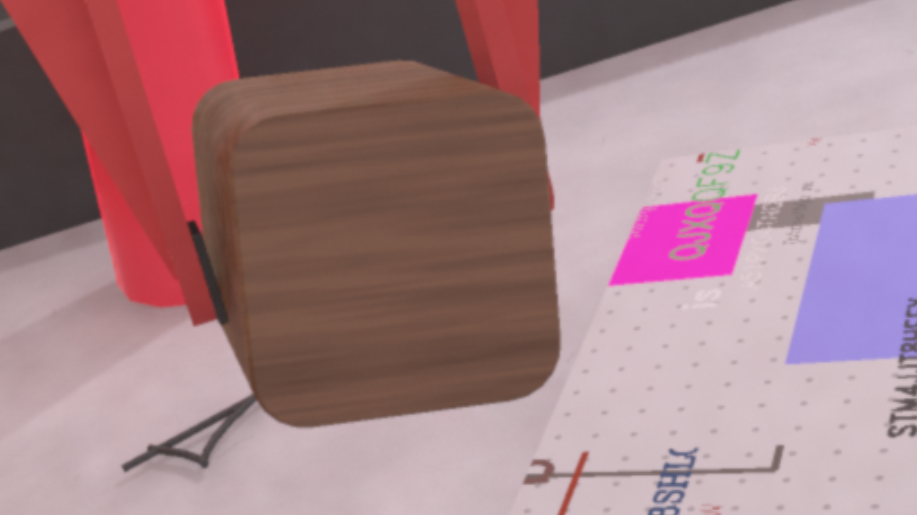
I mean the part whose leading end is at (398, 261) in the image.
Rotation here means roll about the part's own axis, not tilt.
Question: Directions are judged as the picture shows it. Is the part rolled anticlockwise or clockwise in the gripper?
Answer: Clockwise

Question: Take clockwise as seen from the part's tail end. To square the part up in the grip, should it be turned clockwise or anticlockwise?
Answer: Clockwise

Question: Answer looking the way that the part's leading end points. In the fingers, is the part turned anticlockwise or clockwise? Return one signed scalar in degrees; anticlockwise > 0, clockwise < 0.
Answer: 11
